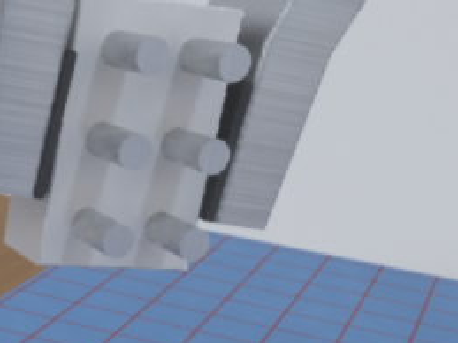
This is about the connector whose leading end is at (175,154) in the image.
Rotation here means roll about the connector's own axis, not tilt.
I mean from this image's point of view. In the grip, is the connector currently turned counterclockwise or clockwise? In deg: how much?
4° counterclockwise

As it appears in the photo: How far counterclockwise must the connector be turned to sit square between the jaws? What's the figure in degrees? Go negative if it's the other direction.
-4
